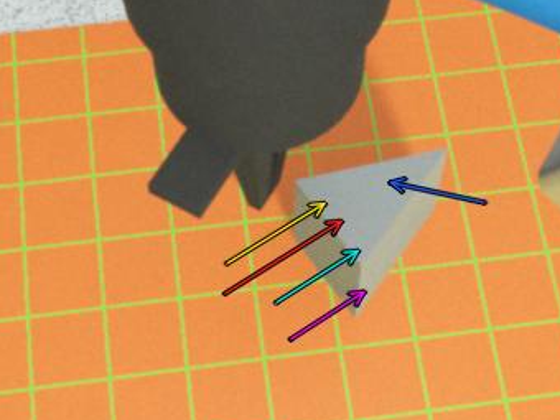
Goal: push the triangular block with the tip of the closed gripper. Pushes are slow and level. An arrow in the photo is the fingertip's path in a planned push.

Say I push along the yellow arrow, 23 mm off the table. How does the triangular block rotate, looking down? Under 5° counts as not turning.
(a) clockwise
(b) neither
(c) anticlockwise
a
